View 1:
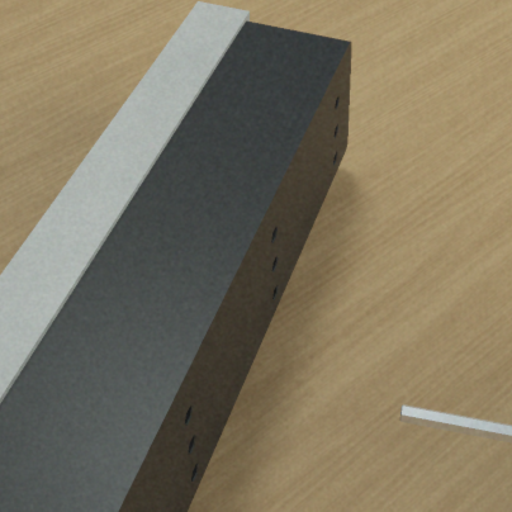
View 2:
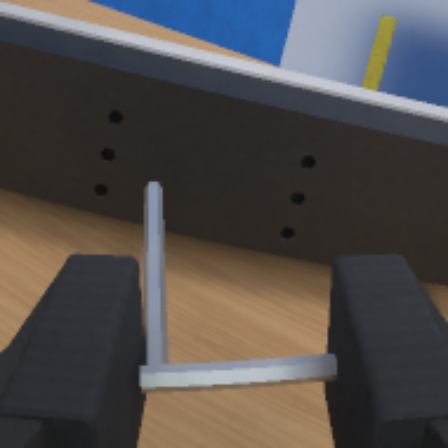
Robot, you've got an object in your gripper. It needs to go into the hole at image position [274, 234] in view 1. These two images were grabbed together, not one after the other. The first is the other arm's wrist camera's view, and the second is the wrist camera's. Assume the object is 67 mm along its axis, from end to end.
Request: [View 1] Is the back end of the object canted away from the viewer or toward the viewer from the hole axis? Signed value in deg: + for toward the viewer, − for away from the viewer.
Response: -3

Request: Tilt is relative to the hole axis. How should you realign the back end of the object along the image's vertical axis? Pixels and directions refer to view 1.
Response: Tilt it down

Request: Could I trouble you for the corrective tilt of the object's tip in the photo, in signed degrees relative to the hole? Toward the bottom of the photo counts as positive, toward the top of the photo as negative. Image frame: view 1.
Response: -5°

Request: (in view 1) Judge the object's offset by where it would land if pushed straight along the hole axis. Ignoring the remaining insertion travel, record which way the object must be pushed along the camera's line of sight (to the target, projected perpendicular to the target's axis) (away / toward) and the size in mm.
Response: Away, 22.5 mm

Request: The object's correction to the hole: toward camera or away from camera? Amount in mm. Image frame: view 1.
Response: Away from camera, 22.5 mm.

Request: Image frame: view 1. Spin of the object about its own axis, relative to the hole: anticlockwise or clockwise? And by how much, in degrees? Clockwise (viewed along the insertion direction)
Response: Unclear from this view: somewhere between 9° clockwise and 24° anticlockwise. A closer look or another angle would help.
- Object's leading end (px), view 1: (400, 412)
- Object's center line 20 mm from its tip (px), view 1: (500, 431)
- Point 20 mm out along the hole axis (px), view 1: (354, 255)
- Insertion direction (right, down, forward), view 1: [-0.94, -0.19, 0.28]
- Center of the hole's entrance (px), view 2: (308, 163)
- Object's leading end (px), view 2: (153, 188)
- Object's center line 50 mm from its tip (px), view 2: (154, 315)
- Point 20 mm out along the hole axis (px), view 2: (316, 190)
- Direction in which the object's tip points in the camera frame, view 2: [-0.11, -0.18, 0.98]
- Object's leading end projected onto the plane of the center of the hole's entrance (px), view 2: (170, 132)
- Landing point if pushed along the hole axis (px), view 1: (216, 358)
